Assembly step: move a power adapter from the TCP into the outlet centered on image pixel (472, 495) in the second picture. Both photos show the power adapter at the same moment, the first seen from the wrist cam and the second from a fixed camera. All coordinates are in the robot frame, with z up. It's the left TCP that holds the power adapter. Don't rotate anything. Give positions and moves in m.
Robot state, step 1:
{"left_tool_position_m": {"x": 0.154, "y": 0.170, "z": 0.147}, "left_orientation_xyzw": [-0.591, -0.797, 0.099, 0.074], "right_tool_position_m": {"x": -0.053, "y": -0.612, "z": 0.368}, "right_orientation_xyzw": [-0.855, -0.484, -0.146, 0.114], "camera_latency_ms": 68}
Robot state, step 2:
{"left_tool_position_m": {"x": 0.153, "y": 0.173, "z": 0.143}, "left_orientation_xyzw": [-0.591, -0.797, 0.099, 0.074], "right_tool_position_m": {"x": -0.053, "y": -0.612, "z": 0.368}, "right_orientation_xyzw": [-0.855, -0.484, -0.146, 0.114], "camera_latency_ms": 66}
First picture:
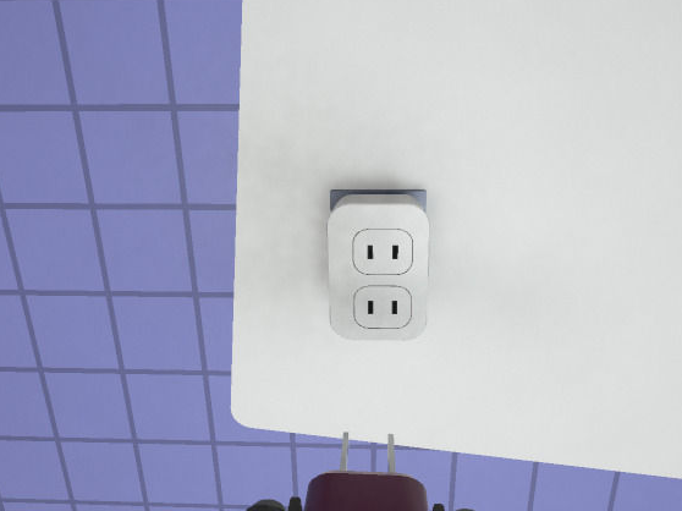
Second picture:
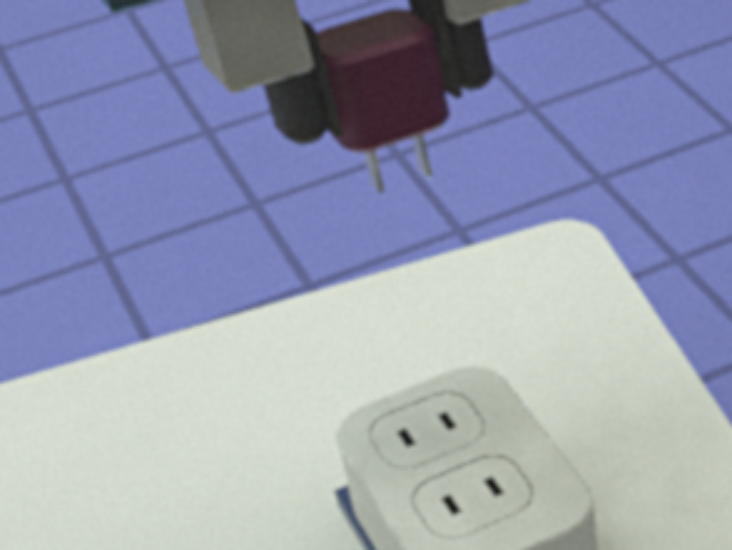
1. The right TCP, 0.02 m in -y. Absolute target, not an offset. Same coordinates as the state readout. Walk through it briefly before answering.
Now at {"x": -0.053, "y": -0.612, "z": 0.368}
Move by {"x": 0.000, "y": -0.020, "z": 0.000}
x: -0.053 + 0.000 = -0.053
y: -0.612 - 0.020 = -0.632
z: 0.368 + 0.000 = 0.368
=> {"x": -0.053, "y": -0.632, "z": 0.368}
